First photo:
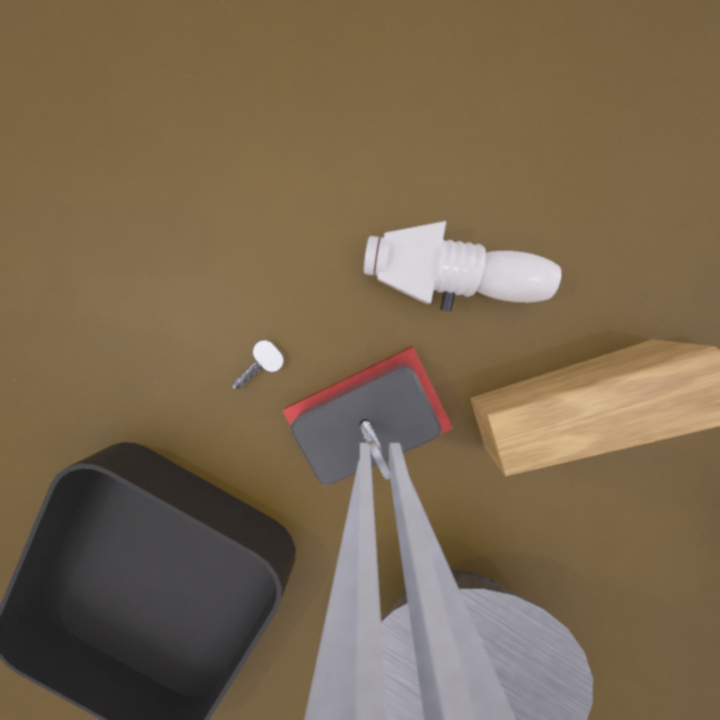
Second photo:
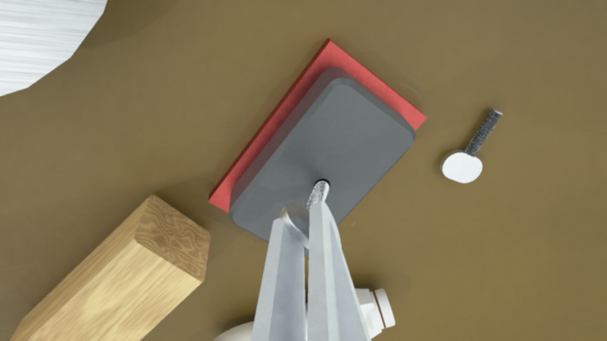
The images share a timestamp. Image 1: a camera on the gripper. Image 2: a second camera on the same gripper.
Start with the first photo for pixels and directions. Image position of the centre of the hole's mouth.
(365, 425)
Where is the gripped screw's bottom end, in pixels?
(365, 425)
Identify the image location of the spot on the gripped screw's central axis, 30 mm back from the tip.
(383, 467)
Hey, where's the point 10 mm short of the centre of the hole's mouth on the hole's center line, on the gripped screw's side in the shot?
(364, 433)
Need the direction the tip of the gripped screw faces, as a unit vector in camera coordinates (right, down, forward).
[-0.21, -0.33, 0.92]
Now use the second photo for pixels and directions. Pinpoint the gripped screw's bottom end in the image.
(322, 187)
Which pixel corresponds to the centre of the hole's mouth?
(322, 185)
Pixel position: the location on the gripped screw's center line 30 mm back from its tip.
(301, 235)
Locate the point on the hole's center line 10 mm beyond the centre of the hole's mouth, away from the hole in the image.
(326, 201)
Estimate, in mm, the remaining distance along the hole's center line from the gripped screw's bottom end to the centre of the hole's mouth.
1 mm
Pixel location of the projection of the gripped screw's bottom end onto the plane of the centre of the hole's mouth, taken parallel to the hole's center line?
(322, 185)
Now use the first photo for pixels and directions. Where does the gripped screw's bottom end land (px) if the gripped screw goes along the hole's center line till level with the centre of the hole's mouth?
(365, 425)
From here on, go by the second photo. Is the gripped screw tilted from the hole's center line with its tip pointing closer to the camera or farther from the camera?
farther
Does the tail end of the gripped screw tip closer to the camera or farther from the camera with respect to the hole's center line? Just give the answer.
closer
